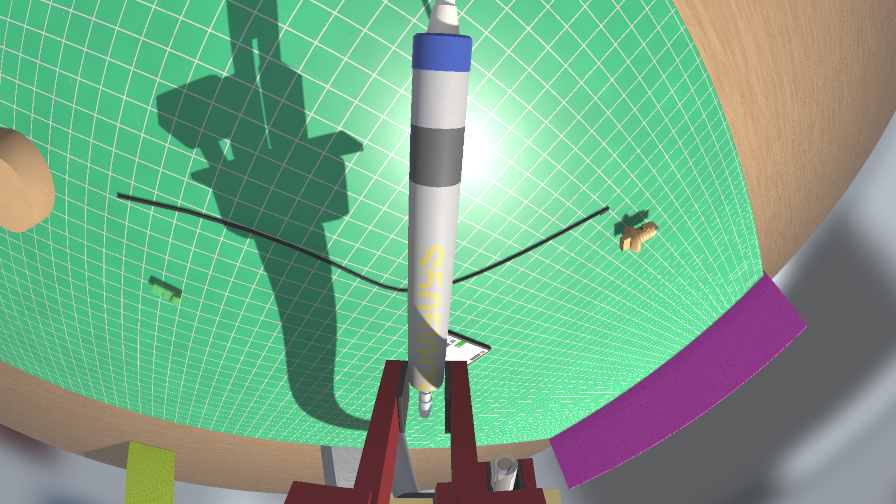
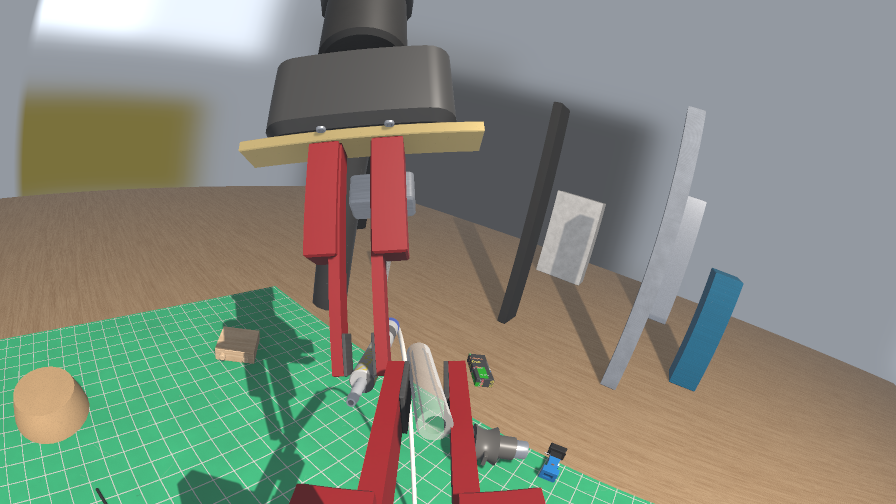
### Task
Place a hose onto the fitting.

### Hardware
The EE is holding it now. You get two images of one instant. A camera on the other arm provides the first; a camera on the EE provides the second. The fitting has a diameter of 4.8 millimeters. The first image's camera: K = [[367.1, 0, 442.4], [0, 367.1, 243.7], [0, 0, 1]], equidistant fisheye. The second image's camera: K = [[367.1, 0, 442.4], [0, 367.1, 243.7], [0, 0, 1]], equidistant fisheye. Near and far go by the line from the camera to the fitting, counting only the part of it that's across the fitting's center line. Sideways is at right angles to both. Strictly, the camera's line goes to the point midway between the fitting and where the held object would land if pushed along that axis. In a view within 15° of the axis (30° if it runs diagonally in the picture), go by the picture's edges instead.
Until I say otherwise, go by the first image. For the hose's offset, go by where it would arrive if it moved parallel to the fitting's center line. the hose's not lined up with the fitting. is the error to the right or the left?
to the right
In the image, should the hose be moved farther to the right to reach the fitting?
No
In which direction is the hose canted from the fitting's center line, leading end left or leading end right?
left
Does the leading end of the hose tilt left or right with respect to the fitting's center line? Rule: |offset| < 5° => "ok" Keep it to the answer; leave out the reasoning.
left
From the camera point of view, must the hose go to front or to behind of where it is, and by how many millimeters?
To behind, 14.3 mm
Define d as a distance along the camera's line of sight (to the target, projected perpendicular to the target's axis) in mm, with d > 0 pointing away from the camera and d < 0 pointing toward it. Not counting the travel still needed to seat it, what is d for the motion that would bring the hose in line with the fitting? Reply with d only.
14.3
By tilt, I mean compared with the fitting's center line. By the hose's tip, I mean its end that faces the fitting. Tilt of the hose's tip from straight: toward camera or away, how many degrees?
Toward, 3°
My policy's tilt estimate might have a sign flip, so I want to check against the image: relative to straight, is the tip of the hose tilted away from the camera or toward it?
The tip is tilted toward the camera.
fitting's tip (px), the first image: (424, 413)
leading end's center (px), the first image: (505, 464)
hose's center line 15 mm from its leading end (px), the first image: (503, 479)
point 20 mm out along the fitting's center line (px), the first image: (423, 440)
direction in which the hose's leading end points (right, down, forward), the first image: [-0.08, -0.86, -0.51]
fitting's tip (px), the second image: (350, 402)
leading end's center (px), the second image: (418, 353)
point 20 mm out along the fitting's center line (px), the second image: (337, 428)
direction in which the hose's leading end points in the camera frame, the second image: [-0.14, -0.05, 0.99]
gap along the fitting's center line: 1.2 mm
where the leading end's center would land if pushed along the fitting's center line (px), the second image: (418, 352)
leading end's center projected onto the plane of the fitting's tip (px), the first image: (505, 462)
